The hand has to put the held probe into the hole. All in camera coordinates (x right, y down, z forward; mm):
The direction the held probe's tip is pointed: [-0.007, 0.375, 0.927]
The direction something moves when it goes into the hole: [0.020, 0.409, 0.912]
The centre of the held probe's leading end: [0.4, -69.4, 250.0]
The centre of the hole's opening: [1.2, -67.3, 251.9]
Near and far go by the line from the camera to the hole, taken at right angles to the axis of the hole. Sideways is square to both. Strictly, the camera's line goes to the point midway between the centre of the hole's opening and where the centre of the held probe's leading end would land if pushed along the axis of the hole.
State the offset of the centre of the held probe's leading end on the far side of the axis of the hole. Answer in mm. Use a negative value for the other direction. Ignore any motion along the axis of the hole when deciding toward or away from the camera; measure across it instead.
1
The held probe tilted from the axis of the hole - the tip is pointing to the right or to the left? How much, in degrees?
left, 2°
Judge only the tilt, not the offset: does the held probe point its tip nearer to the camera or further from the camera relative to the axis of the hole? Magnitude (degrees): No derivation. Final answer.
further, 2°
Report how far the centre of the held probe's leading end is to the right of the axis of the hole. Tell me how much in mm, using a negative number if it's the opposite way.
-1
